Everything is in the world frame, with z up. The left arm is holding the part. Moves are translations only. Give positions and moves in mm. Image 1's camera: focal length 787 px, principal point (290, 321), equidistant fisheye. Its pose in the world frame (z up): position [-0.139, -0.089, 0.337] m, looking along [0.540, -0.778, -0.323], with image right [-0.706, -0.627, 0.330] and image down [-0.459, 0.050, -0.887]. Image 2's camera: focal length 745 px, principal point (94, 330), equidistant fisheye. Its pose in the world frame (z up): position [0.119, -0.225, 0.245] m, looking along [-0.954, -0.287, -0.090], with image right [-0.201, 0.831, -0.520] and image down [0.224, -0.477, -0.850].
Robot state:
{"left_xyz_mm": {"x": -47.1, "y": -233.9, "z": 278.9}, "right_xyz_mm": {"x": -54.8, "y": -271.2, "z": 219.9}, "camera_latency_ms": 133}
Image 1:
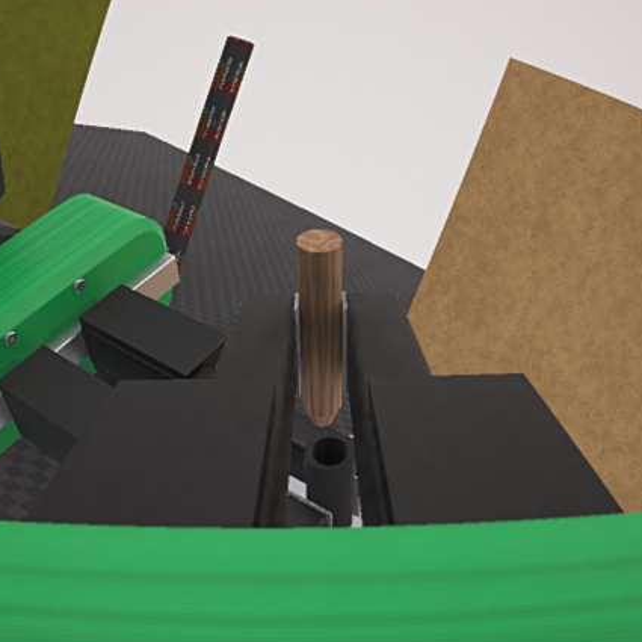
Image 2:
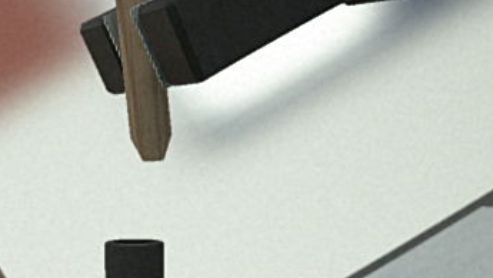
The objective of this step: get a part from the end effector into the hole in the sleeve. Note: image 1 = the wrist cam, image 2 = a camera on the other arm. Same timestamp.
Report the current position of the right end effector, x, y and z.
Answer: {"x": -54.8, "y": -271.2, "z": 219.9}
